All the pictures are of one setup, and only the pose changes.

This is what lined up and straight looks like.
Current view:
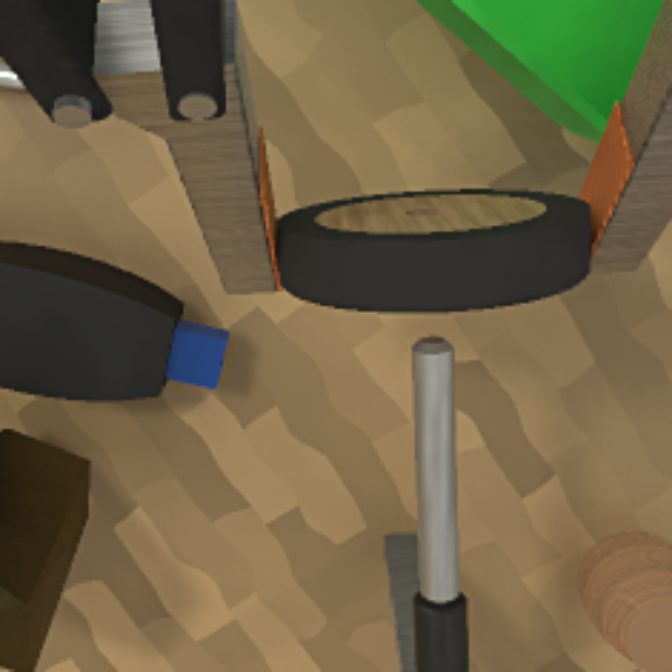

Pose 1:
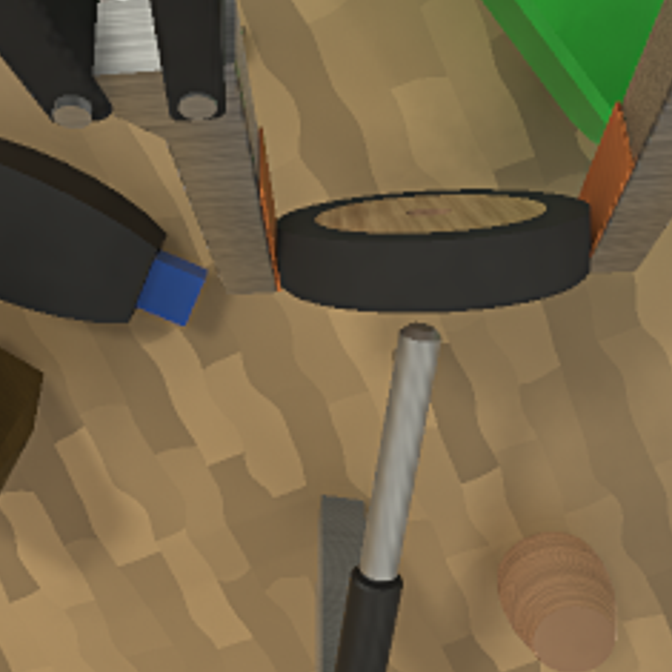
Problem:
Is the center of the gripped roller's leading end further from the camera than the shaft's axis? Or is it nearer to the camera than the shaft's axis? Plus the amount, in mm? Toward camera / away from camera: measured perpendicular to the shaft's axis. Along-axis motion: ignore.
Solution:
Further, 1.6 mm
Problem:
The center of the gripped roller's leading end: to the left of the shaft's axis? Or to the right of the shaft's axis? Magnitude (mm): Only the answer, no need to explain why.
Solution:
Left, 0.2 mm
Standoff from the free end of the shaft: 8.8 mm

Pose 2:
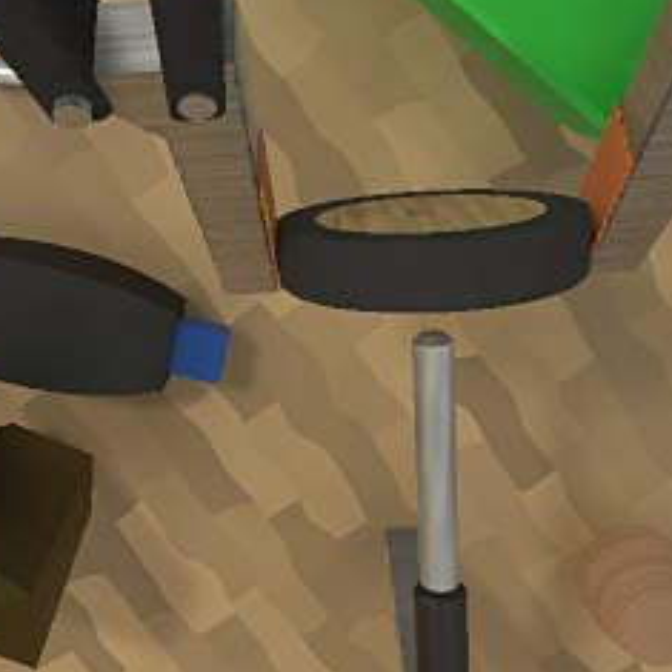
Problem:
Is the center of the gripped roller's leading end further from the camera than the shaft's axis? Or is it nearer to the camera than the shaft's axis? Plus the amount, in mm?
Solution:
Nearer, 2.5 mm
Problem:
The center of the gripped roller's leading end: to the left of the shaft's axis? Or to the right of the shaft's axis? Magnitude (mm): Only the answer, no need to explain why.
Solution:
Left, 0.1 mm
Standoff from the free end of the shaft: 10.9 mm

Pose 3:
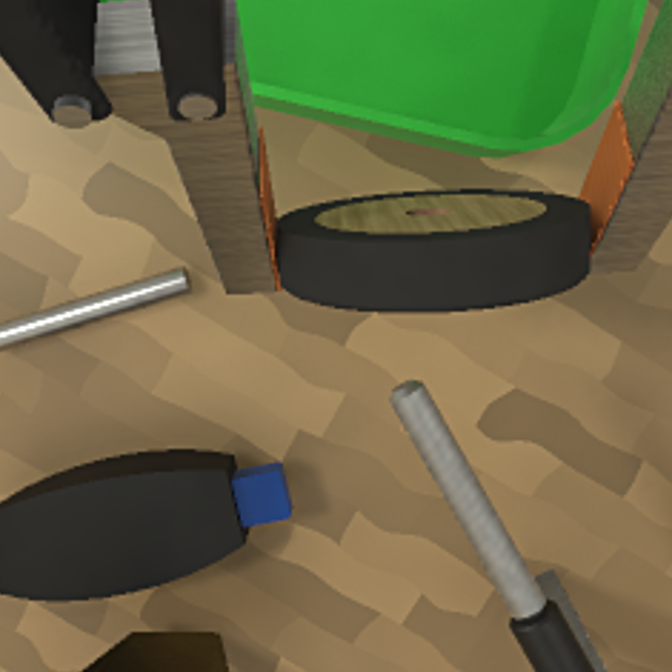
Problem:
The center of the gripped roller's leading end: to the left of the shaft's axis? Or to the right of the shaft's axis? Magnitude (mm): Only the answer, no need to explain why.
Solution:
Right, 13.7 mm
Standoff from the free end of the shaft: 16.8 mm

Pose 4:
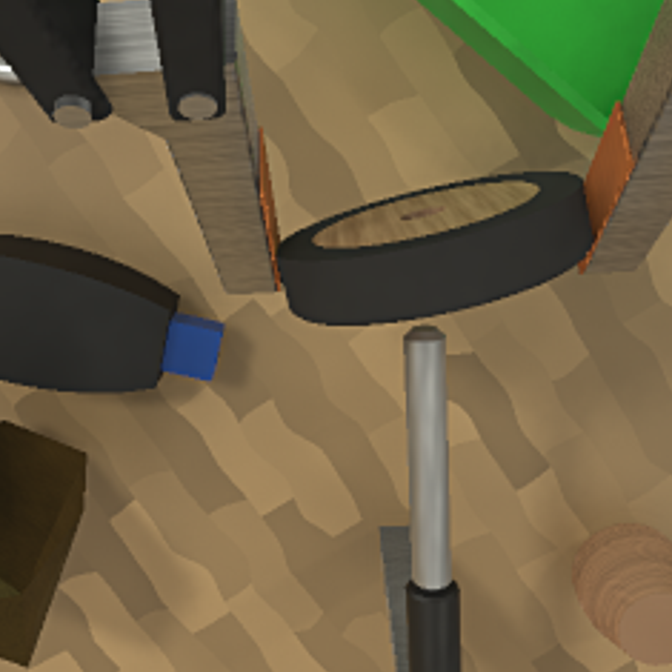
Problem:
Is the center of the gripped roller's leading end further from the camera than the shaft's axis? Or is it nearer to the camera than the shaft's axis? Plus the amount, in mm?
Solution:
Nearer, 1.2 mm
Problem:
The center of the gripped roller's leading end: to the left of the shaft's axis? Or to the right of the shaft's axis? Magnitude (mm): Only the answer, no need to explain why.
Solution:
Right, 2.3 mm
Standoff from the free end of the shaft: 9.8 mm

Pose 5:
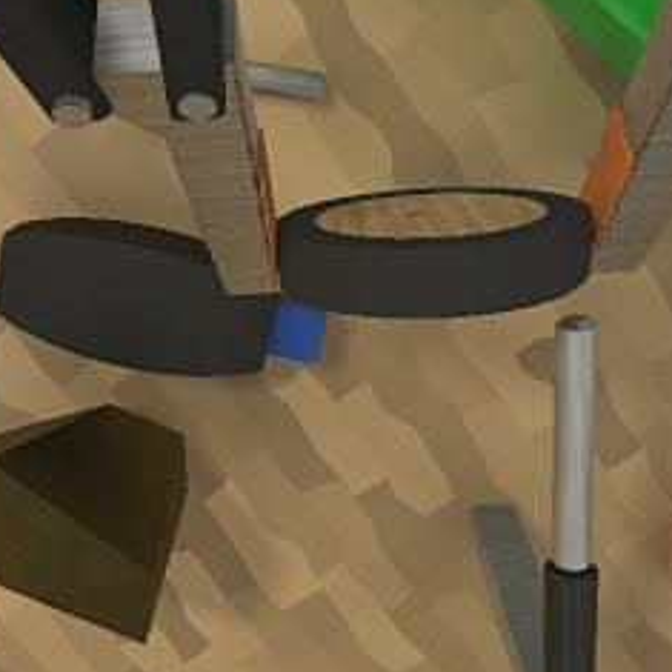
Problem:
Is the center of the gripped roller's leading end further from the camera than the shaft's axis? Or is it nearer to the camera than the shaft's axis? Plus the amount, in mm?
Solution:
Nearer, 11.0 mm
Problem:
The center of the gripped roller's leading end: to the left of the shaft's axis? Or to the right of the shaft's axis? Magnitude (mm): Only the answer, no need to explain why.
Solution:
Left, 24.2 mm
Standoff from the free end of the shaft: 10.8 mm

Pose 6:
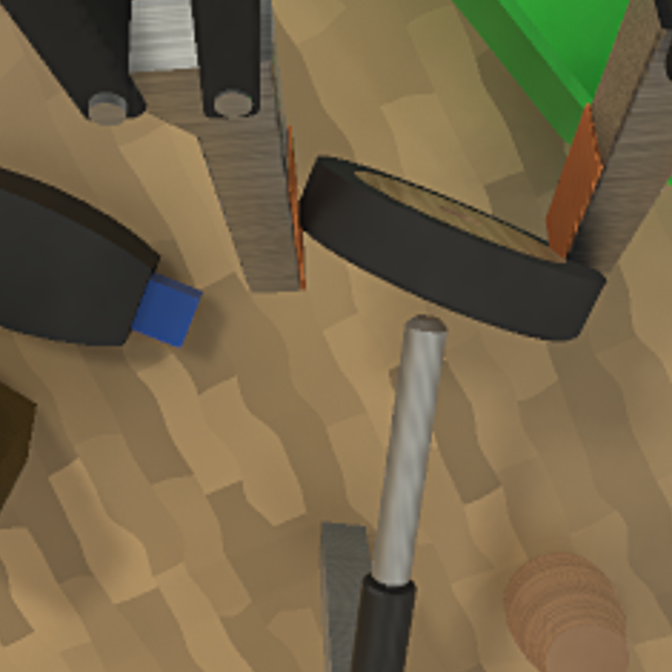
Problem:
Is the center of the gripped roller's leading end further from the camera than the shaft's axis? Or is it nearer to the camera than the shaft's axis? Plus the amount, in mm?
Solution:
Further, 1.9 mm
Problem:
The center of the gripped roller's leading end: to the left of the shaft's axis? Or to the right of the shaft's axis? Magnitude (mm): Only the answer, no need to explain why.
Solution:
Left, 0.2 mm
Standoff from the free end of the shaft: 7.3 mm
